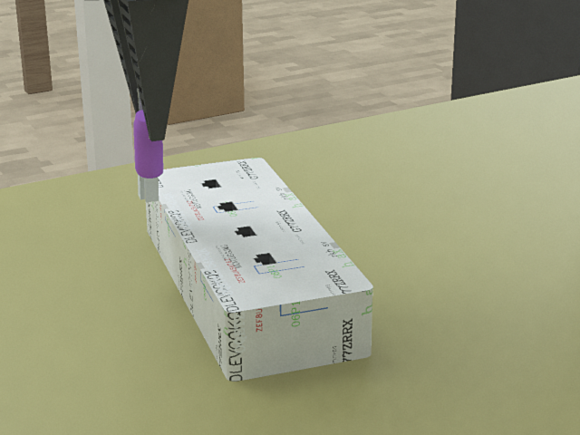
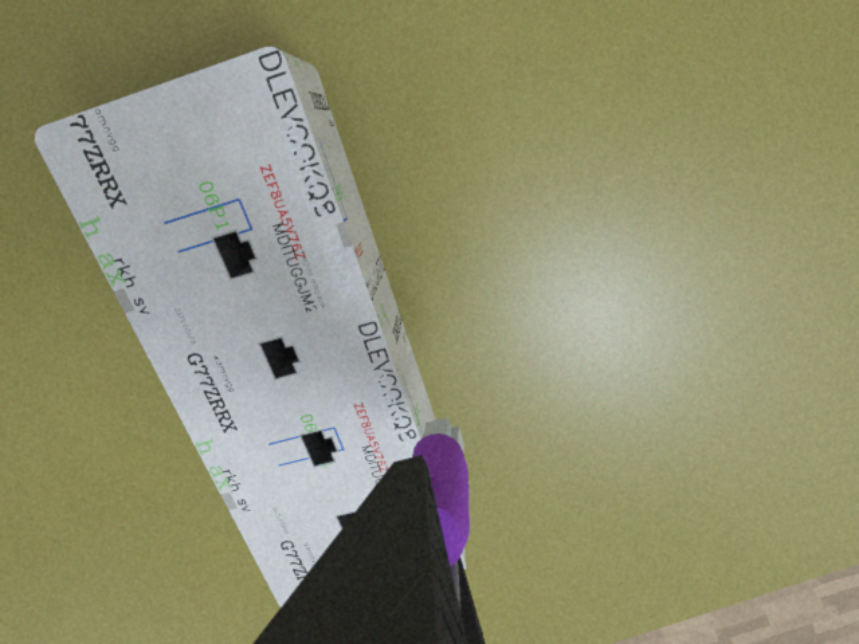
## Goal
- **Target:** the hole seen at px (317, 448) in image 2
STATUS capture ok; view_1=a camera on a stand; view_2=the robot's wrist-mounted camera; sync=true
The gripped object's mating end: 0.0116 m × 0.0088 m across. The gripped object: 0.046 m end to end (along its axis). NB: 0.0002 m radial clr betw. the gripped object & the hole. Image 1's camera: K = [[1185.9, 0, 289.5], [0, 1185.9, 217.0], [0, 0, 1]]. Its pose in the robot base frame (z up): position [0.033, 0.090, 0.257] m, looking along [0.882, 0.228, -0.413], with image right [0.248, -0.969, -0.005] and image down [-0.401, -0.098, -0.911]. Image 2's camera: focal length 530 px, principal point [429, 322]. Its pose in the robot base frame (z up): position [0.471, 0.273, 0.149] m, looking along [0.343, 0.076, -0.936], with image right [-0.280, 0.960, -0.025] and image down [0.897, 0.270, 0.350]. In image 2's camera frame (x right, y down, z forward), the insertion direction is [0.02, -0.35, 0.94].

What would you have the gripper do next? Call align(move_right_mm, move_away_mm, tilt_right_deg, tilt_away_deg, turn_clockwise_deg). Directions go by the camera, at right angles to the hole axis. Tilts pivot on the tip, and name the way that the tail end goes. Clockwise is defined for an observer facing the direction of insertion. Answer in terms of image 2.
align(-36.1, 20.3, 3, 6, 0)
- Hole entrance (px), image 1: [228, 206]
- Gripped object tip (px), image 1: [150, 196]
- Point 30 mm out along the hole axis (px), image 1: [227, 153]
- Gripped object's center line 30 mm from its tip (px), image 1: [148, 144]
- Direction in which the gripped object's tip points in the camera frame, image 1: [-0.04, 0.86, 0.52]
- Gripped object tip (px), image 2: [442, 437]
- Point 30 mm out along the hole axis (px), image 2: [292, 513]
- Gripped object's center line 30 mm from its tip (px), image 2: [437, 495]
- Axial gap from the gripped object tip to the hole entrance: 12 mm
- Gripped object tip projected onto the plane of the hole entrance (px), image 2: [442, 416]
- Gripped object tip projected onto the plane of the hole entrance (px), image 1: [151, 217]
